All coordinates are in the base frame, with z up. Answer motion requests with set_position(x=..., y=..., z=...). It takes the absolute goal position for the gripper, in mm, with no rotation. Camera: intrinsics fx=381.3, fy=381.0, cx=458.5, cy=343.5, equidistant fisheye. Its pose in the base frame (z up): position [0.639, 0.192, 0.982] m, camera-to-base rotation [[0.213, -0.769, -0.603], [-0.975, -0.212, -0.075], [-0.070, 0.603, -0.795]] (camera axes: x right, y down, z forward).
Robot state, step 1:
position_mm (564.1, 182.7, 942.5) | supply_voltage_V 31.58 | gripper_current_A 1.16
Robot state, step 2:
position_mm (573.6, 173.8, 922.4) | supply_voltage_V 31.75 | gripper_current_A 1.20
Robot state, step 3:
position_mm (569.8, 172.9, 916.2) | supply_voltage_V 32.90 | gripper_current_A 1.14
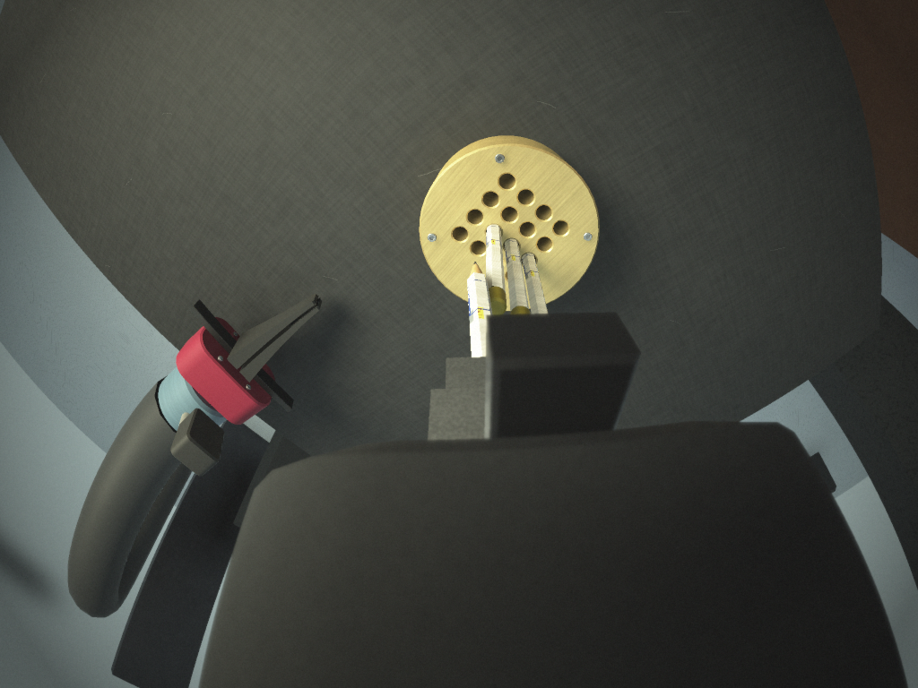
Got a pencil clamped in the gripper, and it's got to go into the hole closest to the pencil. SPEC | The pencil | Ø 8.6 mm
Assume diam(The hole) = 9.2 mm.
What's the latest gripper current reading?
1.14 A
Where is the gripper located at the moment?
(569.8, 172.9, 916.2)
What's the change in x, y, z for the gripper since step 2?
(-3.8, -0.9, -6.2)
